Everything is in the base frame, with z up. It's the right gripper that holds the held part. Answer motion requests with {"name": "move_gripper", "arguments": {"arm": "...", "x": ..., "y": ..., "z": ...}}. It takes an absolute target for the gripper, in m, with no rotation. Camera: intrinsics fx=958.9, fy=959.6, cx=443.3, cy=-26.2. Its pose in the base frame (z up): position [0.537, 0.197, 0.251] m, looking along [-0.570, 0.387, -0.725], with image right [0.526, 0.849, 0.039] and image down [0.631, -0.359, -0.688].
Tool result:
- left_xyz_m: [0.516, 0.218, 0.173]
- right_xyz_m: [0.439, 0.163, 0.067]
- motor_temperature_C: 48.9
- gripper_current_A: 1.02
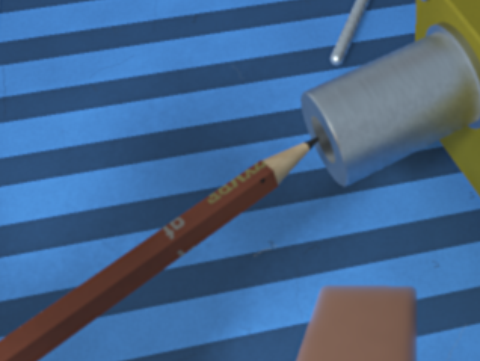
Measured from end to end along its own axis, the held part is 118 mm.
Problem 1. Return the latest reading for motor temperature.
48.9 C
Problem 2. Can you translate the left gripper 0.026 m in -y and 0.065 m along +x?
{"name": "move_gripper", "arguments": {"arm": "left", "x": 0.581, "y": 0.192, "z": 0.173}}
